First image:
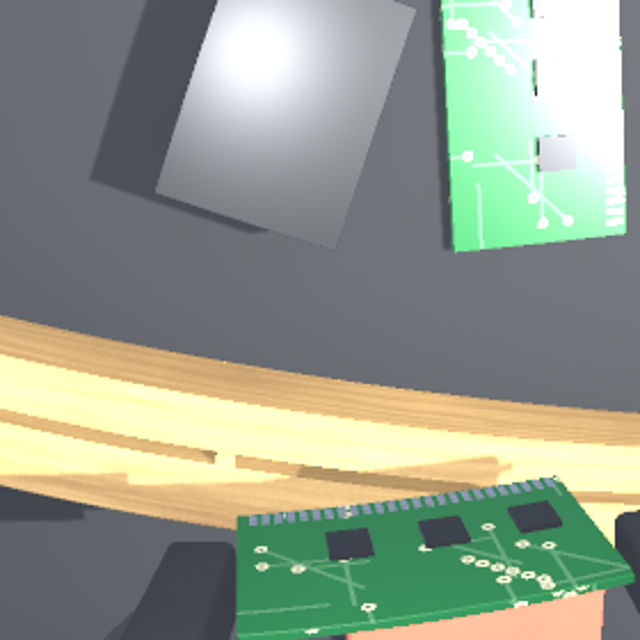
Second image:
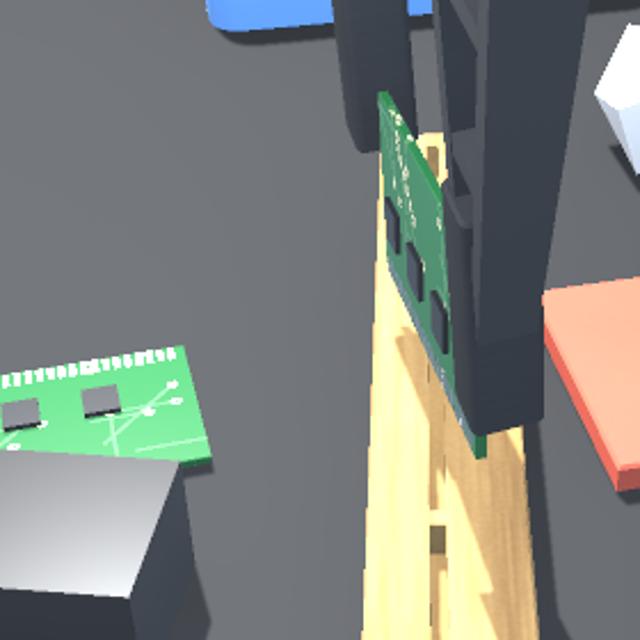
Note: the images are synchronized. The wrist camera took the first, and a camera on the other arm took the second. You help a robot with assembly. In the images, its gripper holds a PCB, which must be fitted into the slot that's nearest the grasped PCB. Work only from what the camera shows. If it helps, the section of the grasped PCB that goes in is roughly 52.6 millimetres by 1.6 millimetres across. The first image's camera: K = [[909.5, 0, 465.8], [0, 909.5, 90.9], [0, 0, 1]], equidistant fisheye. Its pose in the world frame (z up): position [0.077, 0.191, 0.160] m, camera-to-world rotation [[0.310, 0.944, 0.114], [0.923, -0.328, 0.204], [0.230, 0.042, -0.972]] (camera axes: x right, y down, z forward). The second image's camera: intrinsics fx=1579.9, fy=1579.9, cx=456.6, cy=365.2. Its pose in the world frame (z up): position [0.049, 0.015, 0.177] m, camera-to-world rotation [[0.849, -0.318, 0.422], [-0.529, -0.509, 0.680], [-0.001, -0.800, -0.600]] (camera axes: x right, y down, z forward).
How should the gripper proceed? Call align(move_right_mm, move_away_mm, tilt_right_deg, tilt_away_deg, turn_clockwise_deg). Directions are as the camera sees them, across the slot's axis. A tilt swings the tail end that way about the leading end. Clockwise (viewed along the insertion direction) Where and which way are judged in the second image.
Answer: align(0.4, 0.1, 1, 0, 15)
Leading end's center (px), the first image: (400, 502)
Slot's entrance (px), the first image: (392, 481)
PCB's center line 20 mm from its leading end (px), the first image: (423, 564)
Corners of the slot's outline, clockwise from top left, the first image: (236, 454), (541, 488), (537, 500), (233, 467)
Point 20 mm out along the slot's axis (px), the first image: (413, 539)
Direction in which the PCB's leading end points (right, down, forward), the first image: [-0.23, -0.03, 0.97]
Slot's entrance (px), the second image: (436, 398)
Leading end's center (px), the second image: (432, 356)
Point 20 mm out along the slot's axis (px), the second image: (434, 296)
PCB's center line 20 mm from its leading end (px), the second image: (429, 250)
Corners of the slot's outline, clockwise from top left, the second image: (427, 304), (441, 304), (446, 510), (429, 510)
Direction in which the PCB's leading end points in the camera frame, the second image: [0.02, 0.80, 0.61]
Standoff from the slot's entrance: 9 mm
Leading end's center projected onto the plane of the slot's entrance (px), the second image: (433, 399)
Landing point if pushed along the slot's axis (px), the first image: (392, 479)
